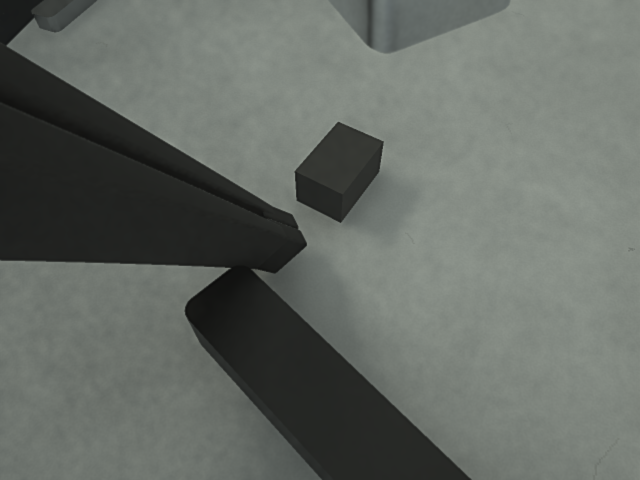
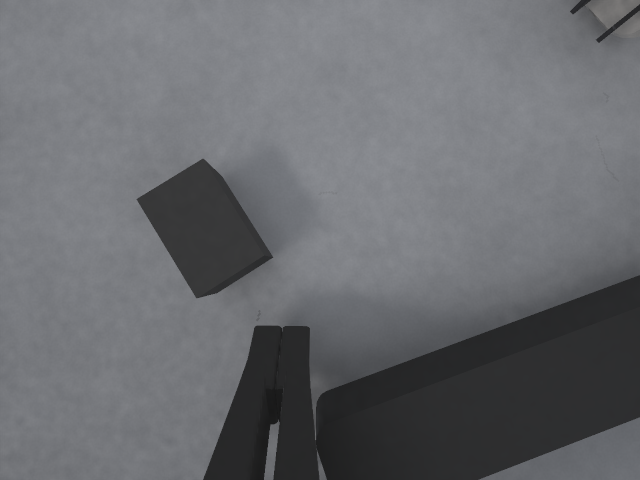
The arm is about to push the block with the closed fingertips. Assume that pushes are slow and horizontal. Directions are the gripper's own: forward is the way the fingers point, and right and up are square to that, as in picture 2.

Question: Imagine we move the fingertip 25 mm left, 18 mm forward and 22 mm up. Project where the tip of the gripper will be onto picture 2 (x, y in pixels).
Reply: (206, 250)

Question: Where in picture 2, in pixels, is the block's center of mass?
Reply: (210, 230)

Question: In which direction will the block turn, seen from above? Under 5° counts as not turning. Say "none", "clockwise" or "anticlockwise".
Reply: clockwise
